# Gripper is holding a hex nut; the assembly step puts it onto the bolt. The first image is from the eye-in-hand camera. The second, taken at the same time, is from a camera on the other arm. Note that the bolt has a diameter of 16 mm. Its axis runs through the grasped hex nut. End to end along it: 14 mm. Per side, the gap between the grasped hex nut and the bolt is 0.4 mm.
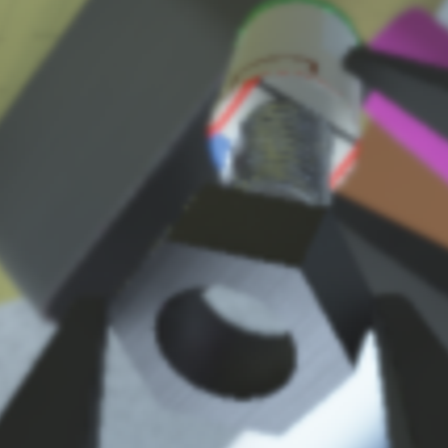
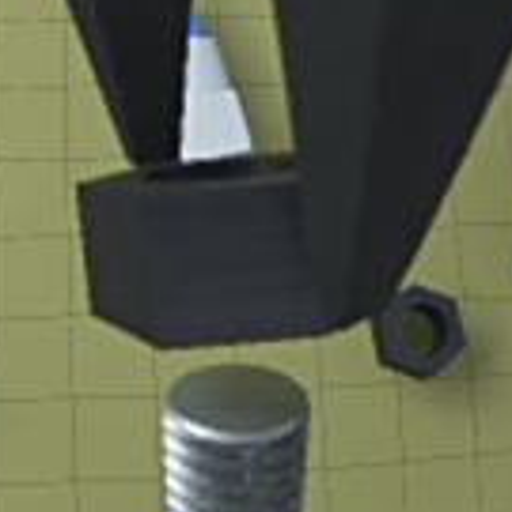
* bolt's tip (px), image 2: (236, 396)

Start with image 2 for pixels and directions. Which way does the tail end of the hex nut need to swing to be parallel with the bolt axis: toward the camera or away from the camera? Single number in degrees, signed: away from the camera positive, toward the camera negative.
-9
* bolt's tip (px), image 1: (268, 232)
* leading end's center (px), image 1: (260, 279)

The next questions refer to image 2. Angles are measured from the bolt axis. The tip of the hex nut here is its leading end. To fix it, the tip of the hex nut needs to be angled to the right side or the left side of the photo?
It needs to be angled to the left side.

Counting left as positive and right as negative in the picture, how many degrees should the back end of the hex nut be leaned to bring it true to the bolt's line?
-6°
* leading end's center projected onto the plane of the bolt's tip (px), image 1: (268, 233)
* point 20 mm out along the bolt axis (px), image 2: (241, 215)
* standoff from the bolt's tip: 1.06 cm
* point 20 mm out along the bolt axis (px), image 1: (250, 326)
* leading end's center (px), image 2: (239, 305)
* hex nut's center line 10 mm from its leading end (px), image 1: (234, 327)
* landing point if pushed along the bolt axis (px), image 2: (236, 397)

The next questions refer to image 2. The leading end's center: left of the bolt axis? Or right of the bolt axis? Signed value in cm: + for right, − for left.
0.00
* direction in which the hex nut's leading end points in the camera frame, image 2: [0.09, 0.97, 0.21]

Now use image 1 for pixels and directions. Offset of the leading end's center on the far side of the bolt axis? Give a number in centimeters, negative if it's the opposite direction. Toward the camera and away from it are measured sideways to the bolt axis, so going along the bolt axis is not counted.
0.01
